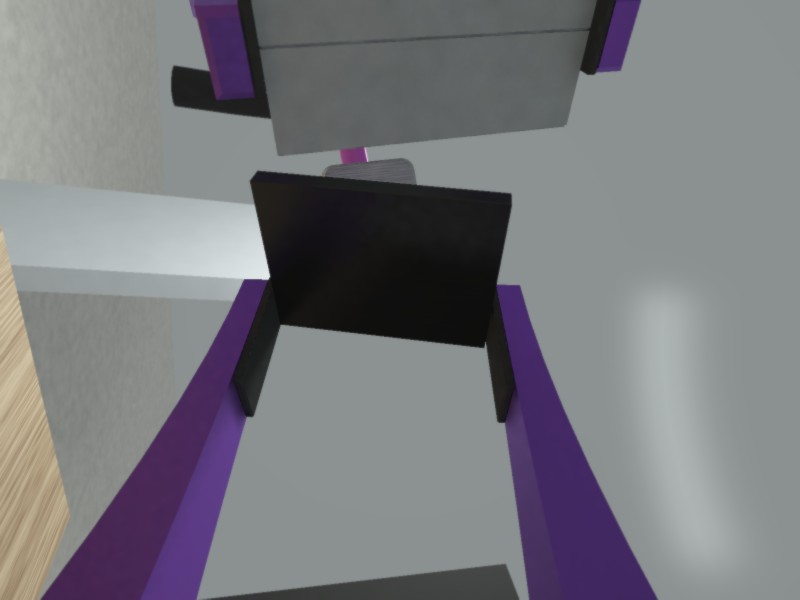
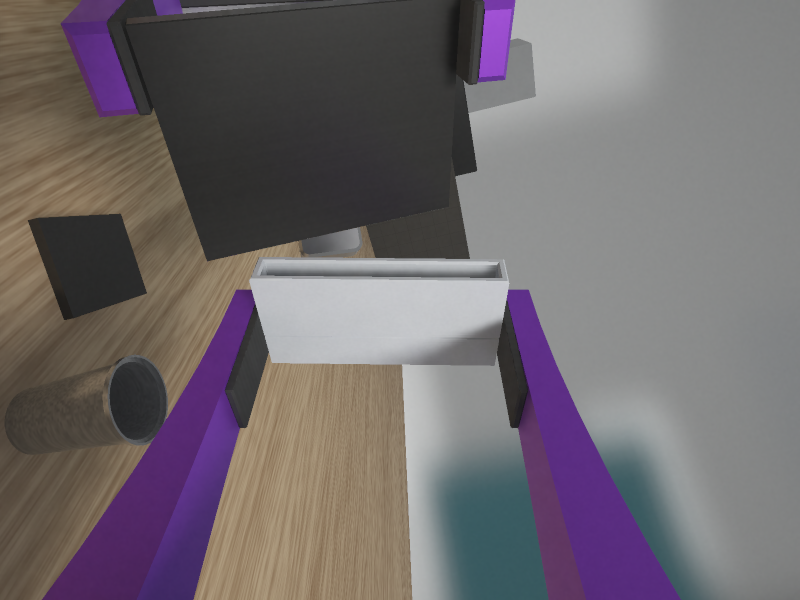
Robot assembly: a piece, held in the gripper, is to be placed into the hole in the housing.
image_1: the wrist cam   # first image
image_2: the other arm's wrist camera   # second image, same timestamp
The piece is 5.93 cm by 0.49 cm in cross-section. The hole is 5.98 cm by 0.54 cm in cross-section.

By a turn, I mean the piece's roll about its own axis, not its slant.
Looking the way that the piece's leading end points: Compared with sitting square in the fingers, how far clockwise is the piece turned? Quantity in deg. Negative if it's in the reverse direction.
-6.8
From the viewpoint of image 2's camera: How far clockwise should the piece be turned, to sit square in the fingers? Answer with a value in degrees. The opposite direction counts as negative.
6.8
